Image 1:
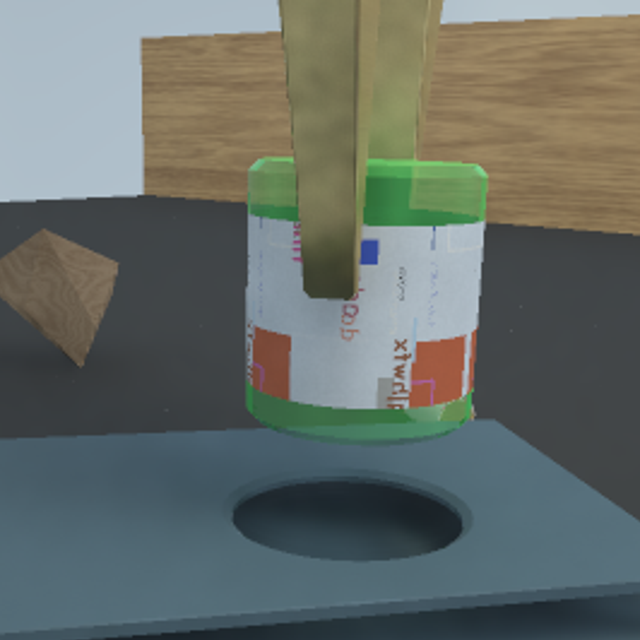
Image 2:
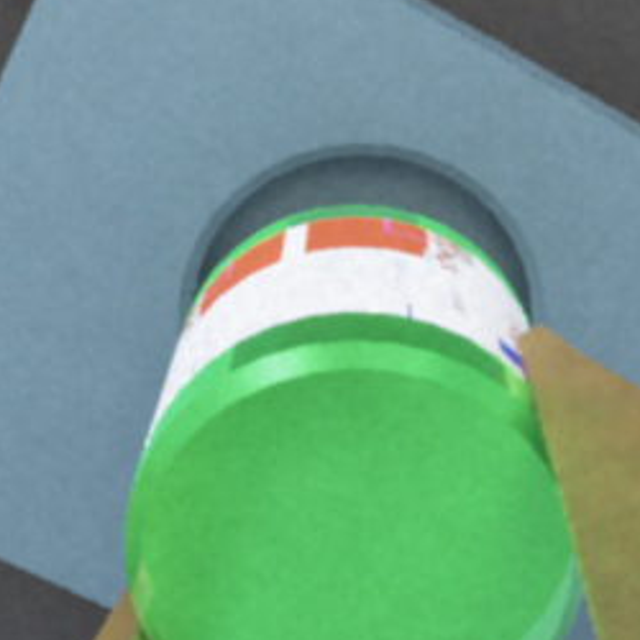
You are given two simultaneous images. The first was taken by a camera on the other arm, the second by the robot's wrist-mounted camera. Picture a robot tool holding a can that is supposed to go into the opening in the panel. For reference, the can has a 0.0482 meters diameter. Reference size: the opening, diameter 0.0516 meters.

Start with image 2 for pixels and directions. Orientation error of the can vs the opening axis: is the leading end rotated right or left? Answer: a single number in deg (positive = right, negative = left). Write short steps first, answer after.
Leading end at (356, 372)
50 mm back along its center line: (356, 553)
If it were straight, that would be at (356, 553)
The difference has a component of 0.0 px left
At about 9.61 px/mm, that's 0.0 / 9.61 = 0.0 mm
Its back end leans asin(0.0 / 50) = 0° that way
Answer: 0

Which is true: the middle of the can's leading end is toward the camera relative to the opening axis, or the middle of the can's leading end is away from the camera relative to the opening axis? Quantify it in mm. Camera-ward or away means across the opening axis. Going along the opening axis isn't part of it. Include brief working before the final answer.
Image 2: leading end at (356, 372), opening at (361, 325)
Image 1: leading end at (357, 414), opening at (347, 509)
Let g be the gap along the axis, d the offset away from image 2's camera, and s the offset to the right in image 2
s ≈ -0.7 mm
In image 2 it looks 6.4 mm out along the axis: 0.35 g + 0.94 d = 6.4
In image 1 it looks 20.4 mm out along the axis: 0.93 g + 0.26 d - 0.26 s = 20.4
Solving: g = 22.1 mm, d = -1.4 mm
Answer: 1.4 mm toward

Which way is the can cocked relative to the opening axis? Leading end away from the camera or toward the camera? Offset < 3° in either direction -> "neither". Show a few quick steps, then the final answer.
Leading end at (356, 372)
50 mm back along its center line: (356, 553)
If it were straight, that would be at (356, 553)
The difference has a component of 0.0 px toward the camera
At about 8.42 px/mm, that's 0.0 / 8.42 = 0.0 mm
Its back end leans asin(0.0 / 50) = 0° that way
Answer: neither
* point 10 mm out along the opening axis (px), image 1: (348, 466)
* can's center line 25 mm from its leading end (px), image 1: (362, 300)
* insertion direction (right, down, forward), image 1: [-0.03, 0.96, 0.26]
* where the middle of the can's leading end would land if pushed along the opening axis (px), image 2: (357, 317)
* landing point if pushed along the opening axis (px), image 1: (353, 510)
